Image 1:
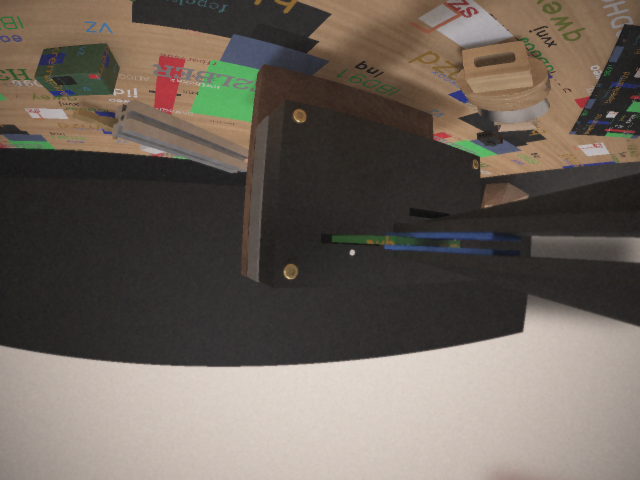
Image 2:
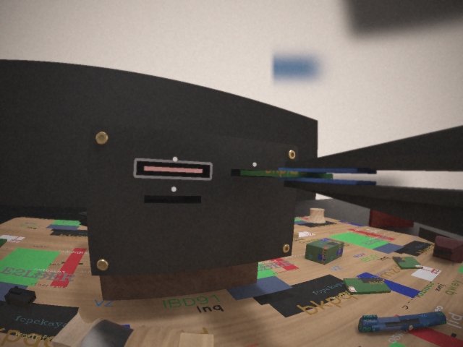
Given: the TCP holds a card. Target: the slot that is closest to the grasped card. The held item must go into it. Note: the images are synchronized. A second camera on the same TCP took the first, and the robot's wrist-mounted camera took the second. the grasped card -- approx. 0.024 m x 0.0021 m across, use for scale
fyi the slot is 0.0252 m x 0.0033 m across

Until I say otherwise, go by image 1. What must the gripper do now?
It's lined up and straight, so slide it straight in.

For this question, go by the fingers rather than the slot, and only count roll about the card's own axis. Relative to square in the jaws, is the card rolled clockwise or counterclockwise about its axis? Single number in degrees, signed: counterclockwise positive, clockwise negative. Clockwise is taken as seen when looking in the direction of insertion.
0.0

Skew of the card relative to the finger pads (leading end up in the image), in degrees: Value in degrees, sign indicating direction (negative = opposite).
0.0
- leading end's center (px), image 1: [362, 240]
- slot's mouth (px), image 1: [352, 240]
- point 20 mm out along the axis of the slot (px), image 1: [387, 241]
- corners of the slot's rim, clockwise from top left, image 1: [321, 233], [380, 237], [380, 245], [320, 243]
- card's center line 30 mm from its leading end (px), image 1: [426, 242]
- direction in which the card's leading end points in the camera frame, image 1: [-0.44, -0.02, 0.90]
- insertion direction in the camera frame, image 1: [-0.44, -0.02, 0.90]
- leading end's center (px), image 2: [262, 173]
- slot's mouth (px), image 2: [253, 173]
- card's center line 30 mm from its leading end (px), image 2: [308, 175]
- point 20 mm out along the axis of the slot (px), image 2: [279, 174]
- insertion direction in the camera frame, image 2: [-0.44, -0.02, 0.90]
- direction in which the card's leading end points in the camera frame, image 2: [-0.44, -0.02, 0.90]
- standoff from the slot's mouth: 7.3 mm
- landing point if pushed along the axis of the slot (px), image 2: [254, 173]
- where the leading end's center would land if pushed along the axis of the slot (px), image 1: [351, 239]

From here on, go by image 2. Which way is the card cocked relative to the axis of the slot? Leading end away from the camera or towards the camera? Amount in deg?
0.0 degrees
